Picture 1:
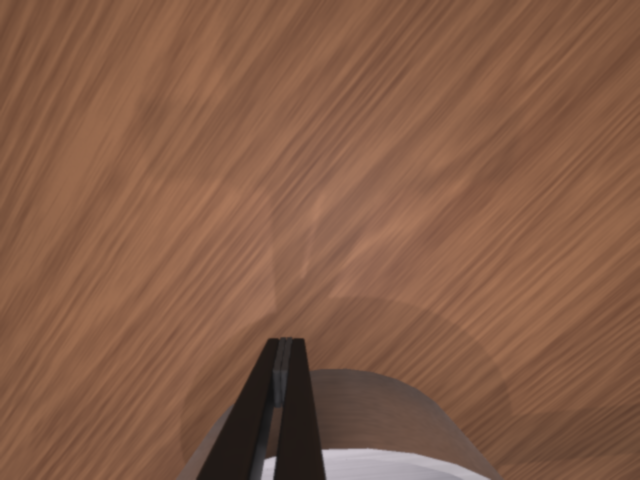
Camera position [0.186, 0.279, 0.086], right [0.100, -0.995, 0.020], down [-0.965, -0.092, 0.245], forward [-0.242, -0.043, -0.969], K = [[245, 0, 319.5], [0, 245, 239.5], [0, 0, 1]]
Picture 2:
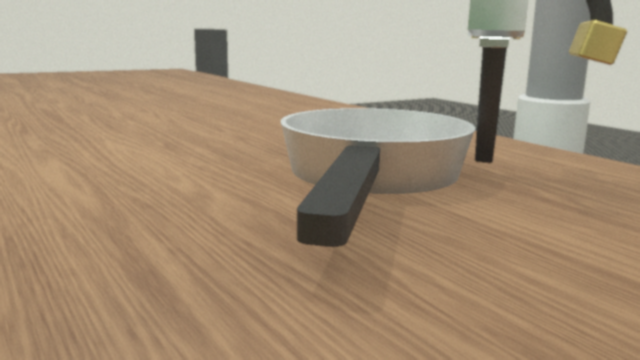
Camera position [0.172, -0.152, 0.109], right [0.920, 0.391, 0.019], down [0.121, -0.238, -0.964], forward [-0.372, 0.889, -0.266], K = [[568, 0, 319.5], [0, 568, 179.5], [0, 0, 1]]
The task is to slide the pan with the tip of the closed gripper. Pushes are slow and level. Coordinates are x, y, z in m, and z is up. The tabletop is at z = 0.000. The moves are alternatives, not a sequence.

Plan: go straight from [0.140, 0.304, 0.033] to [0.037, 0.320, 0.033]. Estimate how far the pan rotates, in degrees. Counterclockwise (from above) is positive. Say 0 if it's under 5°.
31

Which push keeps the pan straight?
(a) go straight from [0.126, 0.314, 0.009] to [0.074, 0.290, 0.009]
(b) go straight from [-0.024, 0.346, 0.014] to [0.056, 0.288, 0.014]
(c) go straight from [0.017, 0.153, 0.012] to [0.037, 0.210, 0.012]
(c)

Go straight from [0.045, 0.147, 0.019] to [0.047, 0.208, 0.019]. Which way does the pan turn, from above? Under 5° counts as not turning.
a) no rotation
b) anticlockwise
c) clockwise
a

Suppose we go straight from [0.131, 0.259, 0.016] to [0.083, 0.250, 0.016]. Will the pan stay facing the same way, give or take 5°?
Yes.

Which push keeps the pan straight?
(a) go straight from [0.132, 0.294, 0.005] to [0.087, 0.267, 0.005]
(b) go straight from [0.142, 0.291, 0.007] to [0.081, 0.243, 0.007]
(a)

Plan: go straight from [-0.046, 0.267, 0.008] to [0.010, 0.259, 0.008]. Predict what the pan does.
It slides along with almost no turn.

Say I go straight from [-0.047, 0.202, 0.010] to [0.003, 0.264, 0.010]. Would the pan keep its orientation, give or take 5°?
No.
